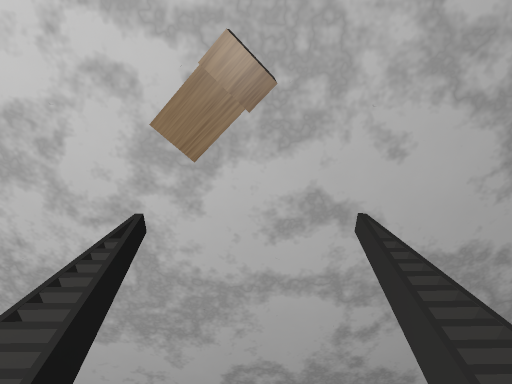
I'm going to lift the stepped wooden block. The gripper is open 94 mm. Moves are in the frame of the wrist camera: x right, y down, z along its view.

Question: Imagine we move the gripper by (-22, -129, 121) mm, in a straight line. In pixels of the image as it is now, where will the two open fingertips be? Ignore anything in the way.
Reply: (171, 54) and (283, 54)

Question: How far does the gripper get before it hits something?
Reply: About 171 mm
